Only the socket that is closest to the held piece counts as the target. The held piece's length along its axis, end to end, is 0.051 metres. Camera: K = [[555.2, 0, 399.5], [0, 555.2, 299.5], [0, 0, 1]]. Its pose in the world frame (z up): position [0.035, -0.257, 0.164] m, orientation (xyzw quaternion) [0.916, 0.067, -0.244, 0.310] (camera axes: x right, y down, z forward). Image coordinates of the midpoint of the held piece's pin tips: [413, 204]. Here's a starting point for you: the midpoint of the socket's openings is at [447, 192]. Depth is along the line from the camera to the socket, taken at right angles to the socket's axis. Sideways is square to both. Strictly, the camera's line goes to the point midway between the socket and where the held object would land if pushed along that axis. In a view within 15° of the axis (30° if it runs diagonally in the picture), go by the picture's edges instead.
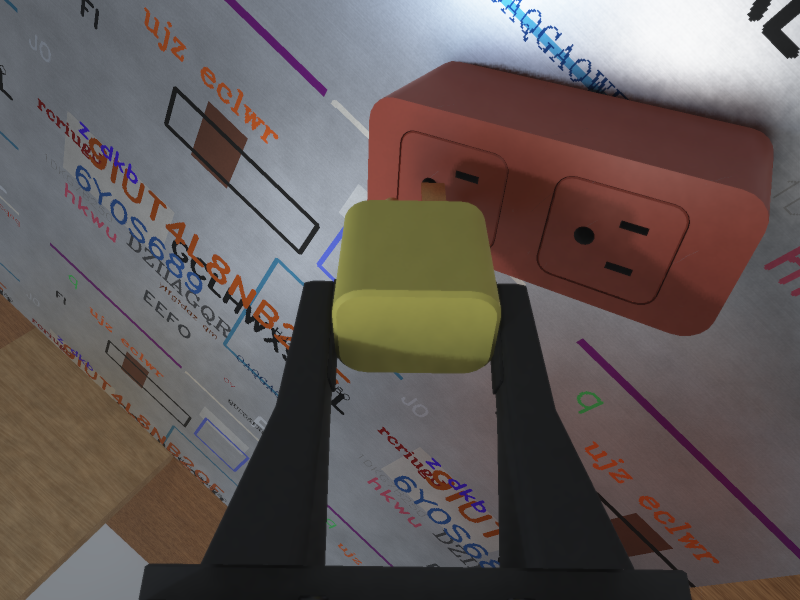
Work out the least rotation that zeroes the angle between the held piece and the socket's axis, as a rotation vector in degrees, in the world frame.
[-7, -29, 0]

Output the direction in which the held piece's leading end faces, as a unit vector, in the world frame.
[-0.48, 0.11, -0.87]

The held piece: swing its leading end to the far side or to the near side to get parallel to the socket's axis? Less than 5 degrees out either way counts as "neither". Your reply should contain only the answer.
Near side

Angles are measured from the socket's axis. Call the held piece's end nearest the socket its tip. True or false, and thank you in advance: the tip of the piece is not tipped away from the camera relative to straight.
False

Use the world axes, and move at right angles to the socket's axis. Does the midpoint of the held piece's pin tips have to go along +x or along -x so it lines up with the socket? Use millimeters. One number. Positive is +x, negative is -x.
5.2

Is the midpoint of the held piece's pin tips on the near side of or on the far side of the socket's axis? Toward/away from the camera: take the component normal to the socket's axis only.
Far side

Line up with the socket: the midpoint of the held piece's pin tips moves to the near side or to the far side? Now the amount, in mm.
Near side, 3.2 mm

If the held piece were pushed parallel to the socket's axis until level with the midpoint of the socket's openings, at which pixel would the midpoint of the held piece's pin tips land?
[431, 187]

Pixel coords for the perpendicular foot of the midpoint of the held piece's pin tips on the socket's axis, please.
[429, 209]

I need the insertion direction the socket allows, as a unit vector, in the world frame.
[0.00, 0.00, -1.00]

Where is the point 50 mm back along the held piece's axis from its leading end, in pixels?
[415, 335]

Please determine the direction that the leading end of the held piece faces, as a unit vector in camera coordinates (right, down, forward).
[0.01, -0.69, 0.73]

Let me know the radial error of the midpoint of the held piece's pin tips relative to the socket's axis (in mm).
5.2 mm
